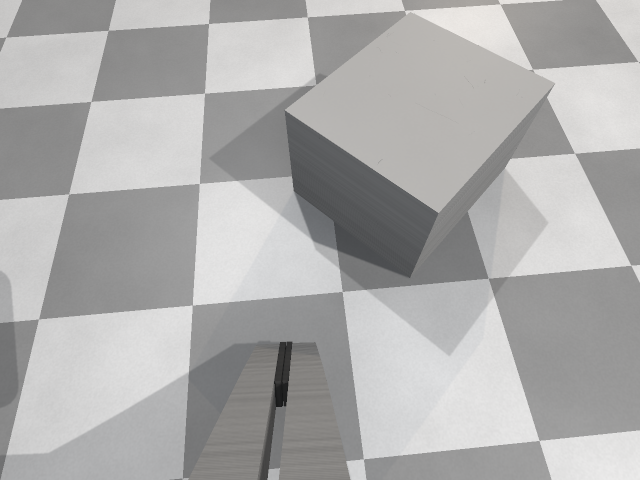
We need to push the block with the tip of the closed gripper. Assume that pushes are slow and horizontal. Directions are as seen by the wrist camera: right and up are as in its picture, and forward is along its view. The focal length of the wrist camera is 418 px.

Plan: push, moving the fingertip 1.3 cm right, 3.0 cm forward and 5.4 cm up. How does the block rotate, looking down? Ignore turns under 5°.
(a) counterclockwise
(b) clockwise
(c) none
b
